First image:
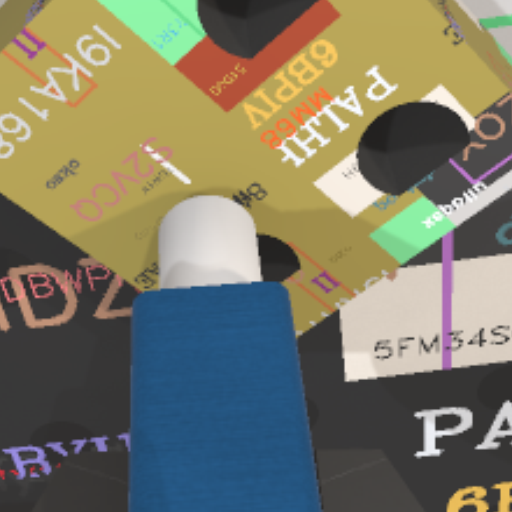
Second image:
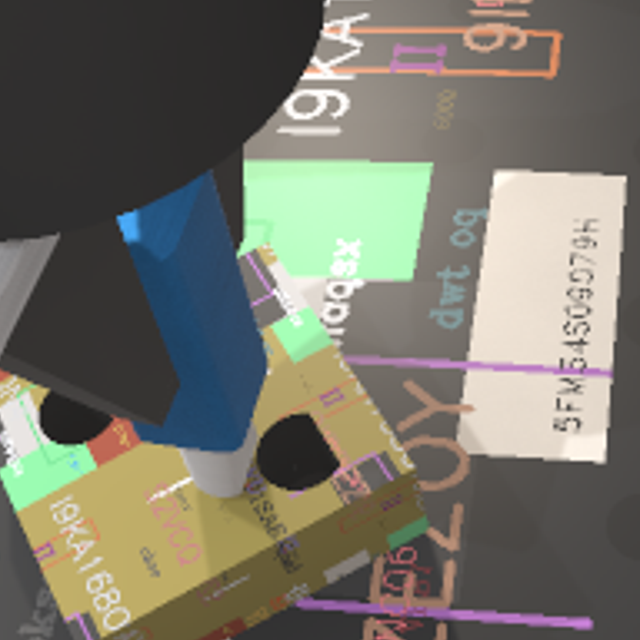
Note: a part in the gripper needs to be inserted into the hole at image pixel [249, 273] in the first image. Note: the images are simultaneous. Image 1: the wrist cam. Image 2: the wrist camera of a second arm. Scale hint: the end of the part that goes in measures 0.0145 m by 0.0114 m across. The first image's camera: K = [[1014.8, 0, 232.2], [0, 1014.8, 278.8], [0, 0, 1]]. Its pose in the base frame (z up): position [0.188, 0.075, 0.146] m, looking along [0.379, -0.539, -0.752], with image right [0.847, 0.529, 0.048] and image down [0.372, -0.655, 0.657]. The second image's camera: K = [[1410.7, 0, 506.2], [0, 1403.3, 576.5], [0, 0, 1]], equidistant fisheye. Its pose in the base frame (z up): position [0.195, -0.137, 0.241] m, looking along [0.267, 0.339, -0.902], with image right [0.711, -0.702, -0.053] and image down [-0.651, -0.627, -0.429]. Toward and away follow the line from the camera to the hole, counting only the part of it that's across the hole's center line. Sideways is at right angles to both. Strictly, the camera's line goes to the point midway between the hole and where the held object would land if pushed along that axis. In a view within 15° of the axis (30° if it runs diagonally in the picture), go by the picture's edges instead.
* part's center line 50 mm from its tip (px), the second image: [163, 297]
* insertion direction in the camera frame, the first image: [-0.05, -0.66, 0.75]
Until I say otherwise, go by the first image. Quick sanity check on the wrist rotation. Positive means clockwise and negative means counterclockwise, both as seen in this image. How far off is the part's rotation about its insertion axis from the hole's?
41.0°
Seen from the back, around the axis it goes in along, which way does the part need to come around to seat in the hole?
Counterclockwise
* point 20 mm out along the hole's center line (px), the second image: [279, 391]
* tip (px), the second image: [228, 464]
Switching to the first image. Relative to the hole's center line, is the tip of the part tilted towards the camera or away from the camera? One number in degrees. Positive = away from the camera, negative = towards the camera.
-1.2
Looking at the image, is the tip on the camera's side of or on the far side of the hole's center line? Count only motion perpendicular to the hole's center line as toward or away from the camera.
camera's side
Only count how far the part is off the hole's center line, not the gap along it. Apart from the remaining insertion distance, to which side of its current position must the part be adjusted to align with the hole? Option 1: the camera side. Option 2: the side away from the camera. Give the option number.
2
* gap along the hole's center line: 2.9 mm
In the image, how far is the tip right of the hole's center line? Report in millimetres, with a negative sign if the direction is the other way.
-6.0
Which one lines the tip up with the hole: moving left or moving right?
right
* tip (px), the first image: [207, 231]
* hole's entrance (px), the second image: [300, 451]
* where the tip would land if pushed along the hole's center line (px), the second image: [232, 472]
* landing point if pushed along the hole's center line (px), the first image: [206, 219]
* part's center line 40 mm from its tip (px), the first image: [221, 444]
